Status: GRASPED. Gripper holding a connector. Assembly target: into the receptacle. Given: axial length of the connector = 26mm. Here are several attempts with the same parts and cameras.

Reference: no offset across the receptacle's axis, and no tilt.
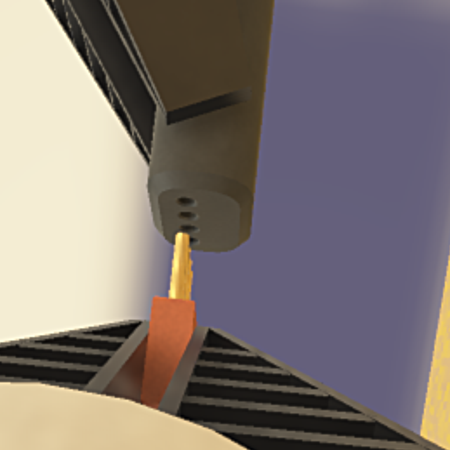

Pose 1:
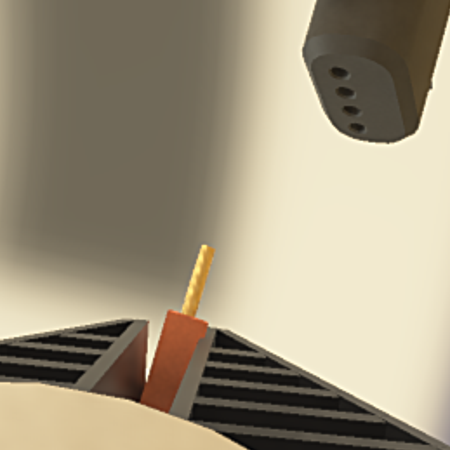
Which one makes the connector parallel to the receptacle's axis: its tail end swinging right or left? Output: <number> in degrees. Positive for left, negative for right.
-1

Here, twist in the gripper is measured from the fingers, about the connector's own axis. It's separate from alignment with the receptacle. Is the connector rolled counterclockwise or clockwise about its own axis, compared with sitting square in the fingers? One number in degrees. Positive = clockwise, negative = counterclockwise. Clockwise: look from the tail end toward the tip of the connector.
6

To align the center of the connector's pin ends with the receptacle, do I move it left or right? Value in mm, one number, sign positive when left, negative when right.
-14.6
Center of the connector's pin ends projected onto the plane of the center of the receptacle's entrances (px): (255,87)
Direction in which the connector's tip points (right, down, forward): [0.29, -0.96, -0.01]

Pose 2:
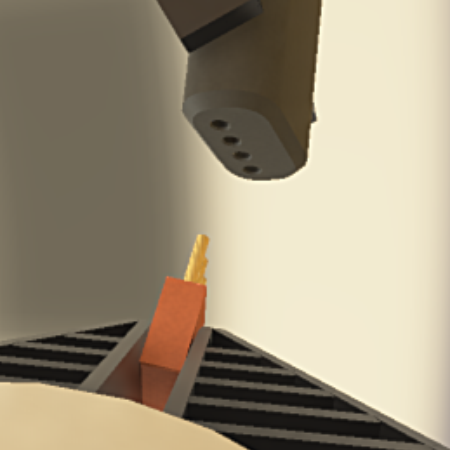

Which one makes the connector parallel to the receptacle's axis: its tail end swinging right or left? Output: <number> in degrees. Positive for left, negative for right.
-8

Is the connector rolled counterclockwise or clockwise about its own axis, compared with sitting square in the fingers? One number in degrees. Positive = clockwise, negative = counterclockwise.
1

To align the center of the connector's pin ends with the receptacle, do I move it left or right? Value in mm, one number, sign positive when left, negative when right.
-3.6
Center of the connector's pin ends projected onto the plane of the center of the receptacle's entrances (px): (214,151)
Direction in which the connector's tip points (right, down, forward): [0.20, -0.87, 0.46]

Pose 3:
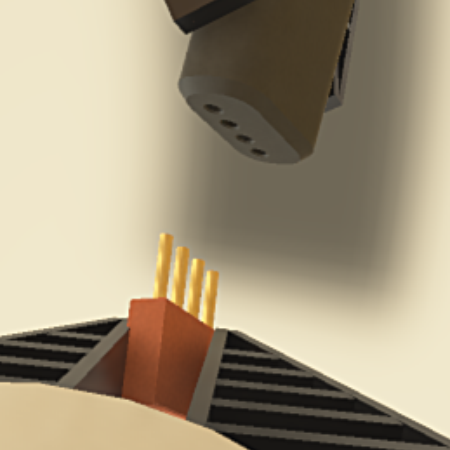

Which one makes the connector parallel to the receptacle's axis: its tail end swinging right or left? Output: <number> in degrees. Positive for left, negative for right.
8

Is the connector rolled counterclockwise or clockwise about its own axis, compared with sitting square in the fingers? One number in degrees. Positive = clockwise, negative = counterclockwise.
-27

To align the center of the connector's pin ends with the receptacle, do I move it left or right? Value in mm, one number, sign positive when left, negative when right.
-2.0
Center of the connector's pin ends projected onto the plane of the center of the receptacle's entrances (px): (228,116)
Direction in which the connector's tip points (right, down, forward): [0.09, -0.98, 0.15]

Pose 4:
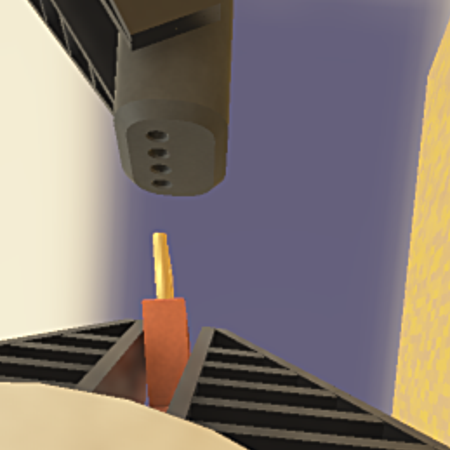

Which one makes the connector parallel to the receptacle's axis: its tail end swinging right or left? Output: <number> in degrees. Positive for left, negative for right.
7

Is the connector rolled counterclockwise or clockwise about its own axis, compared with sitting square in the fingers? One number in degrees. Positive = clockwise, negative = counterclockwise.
0

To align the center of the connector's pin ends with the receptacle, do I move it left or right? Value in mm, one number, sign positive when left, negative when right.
1.2
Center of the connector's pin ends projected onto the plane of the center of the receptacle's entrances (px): (166,189)
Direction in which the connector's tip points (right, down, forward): [-0.08, -0.99, 0.12]

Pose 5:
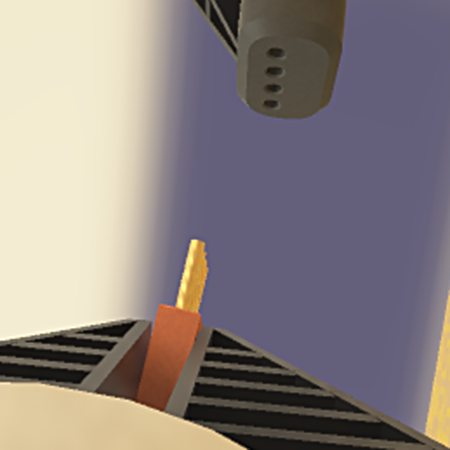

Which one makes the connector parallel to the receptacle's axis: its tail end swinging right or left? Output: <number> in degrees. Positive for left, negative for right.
-7

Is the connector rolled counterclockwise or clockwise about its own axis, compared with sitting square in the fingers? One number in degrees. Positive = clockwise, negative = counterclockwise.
0

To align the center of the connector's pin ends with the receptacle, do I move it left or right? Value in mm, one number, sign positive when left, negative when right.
-8.6
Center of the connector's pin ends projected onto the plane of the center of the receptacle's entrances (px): (220,72)
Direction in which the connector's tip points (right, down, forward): [0.23, -0.97, 0.03]

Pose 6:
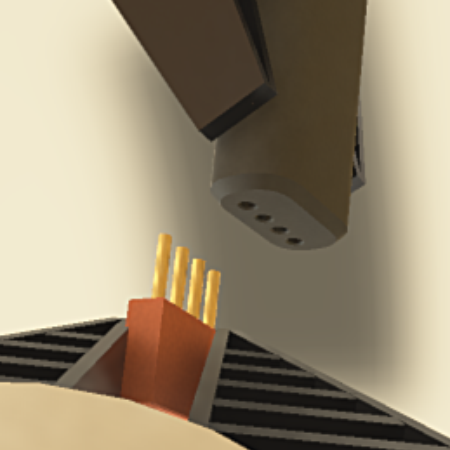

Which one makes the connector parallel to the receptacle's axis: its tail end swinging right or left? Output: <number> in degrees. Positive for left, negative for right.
0

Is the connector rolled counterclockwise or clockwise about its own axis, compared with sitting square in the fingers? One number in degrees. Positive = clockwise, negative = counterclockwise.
-28

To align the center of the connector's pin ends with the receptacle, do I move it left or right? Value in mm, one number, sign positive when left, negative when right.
-12.5
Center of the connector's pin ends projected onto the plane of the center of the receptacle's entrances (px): (197,197)
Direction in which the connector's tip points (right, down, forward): [0.09, -0.98, 0.15]

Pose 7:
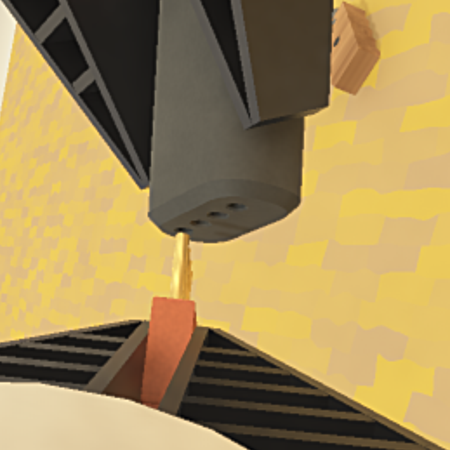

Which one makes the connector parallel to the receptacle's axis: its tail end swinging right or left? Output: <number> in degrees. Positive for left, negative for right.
-3

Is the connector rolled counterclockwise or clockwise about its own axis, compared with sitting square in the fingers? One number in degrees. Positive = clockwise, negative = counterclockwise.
0

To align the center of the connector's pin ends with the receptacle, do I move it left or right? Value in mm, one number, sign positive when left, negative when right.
-3.4
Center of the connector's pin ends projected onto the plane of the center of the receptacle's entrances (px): (186,230)
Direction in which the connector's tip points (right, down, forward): [0.09, -0.98, 0.15]
